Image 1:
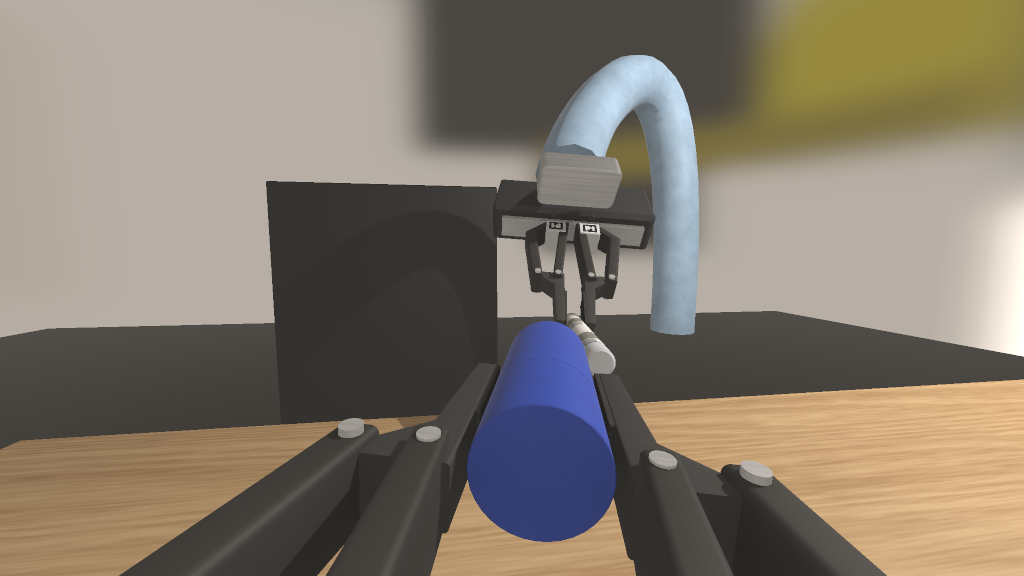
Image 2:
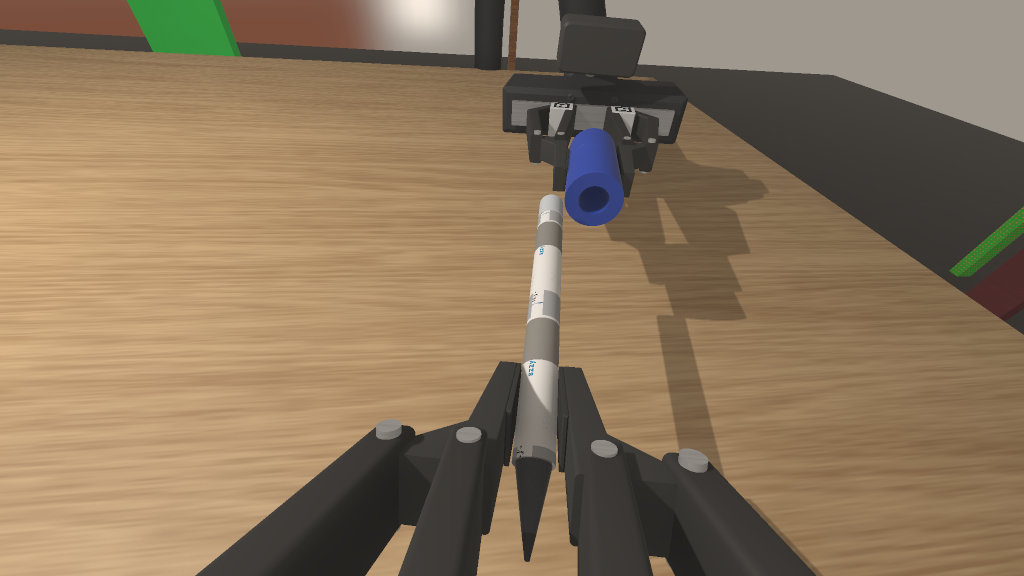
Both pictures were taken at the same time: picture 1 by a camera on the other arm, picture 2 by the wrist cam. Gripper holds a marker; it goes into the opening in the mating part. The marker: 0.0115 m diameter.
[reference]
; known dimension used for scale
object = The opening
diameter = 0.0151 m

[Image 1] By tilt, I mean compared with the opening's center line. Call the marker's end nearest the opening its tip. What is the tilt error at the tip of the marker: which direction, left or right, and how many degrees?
Right, 3°
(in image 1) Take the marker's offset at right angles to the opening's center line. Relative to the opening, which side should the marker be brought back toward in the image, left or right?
Left
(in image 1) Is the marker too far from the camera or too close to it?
Too far from the camera, by 6.1 mm.
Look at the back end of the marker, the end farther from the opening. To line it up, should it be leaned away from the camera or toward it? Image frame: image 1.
Toward it
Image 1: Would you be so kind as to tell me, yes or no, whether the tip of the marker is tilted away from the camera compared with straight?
No
